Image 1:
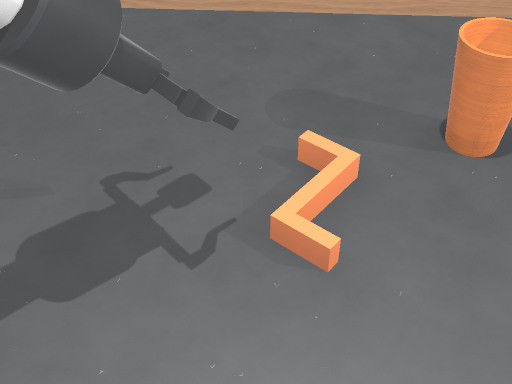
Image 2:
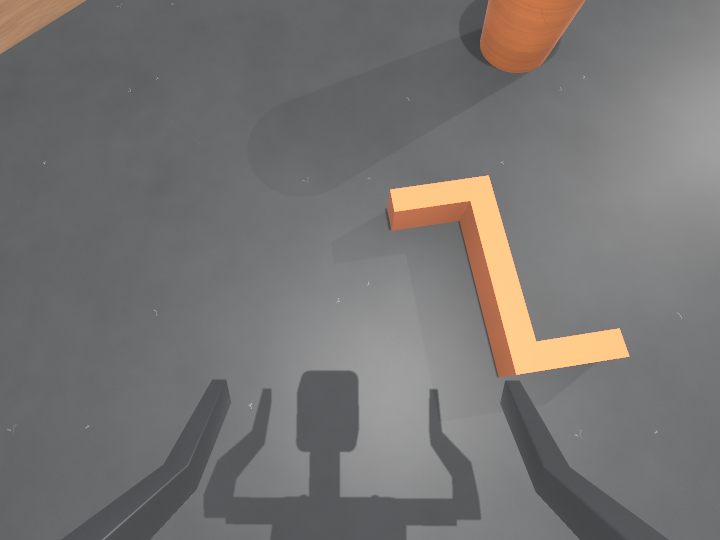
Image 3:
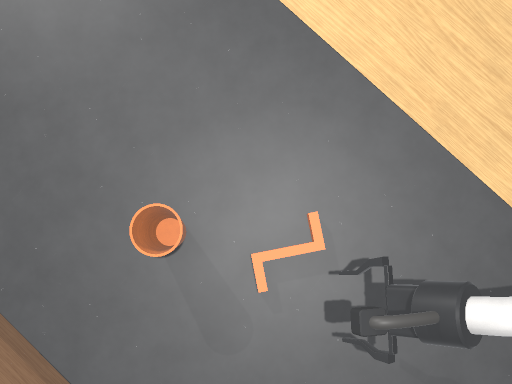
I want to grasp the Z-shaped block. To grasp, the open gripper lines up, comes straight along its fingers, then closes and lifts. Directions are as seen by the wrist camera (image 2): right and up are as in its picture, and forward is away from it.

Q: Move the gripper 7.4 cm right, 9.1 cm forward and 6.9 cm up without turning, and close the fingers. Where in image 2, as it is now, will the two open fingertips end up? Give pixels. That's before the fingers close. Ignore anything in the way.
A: [421, 212] and [578, 211]

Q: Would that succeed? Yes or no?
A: No
